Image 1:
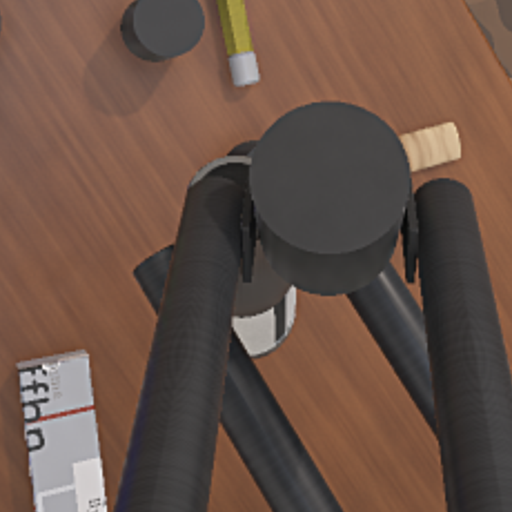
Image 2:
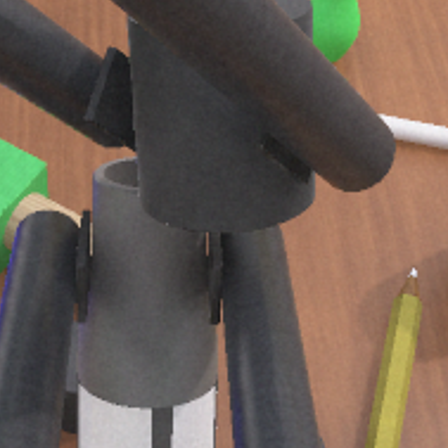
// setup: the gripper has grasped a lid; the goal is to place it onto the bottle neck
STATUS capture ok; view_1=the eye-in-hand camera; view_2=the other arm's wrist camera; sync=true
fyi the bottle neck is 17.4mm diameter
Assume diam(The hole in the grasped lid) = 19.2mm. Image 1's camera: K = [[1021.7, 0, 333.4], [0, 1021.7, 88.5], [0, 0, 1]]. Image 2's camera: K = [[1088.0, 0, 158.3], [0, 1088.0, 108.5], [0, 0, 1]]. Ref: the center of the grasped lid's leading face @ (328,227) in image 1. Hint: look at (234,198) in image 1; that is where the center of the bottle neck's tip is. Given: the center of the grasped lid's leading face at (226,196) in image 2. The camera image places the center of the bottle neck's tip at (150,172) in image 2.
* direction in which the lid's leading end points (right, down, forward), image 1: [-0.01, 0.41, 0.91]

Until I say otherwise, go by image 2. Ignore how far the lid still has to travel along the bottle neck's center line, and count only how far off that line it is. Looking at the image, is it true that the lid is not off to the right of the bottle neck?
No

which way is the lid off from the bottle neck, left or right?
right

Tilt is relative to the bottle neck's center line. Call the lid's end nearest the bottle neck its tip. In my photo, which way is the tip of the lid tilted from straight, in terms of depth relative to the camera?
Away from the camera

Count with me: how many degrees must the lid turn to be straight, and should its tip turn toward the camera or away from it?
3.9 degrees, toward the camera.
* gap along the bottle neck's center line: 1.3 mm
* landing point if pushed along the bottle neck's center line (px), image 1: (328,229)
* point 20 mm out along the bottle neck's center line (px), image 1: (228,147)

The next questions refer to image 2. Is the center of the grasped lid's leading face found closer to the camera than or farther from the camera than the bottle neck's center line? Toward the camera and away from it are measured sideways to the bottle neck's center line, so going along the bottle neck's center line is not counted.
closer
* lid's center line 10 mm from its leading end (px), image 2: (223,128)

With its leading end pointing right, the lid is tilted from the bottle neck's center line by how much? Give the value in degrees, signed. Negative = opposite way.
4.2

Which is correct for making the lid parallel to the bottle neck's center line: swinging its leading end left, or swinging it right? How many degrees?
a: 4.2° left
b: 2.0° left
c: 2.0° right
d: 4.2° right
a
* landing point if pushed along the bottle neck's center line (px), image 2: (226,205)
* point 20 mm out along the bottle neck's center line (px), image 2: (152,42)
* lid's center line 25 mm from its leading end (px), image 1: (329,179)

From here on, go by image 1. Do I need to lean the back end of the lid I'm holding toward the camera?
No.

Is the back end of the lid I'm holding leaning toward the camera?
Yes.
